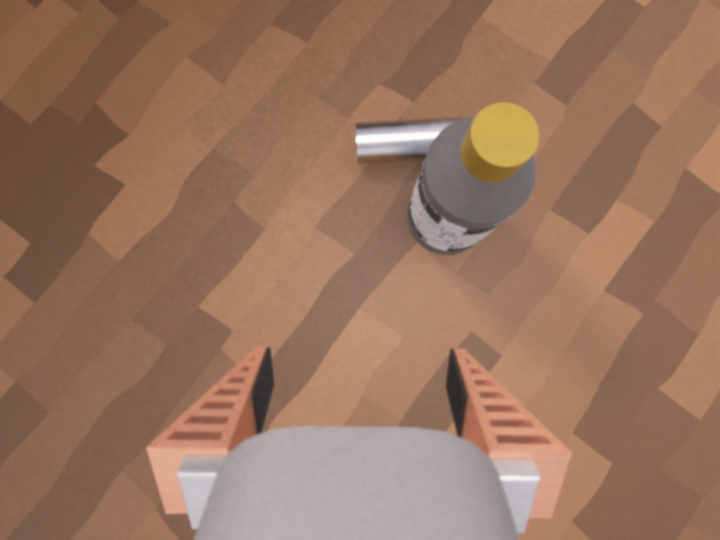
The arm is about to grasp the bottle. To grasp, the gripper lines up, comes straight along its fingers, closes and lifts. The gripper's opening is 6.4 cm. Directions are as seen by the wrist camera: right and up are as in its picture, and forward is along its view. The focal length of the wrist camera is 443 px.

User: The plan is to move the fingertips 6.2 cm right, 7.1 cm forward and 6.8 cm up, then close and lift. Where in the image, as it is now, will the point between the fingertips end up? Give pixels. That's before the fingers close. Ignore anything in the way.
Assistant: [478, 207]

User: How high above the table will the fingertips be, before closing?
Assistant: 7.2 cm

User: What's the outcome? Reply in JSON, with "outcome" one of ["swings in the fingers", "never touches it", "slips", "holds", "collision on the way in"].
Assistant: {"outcome": "holds"}
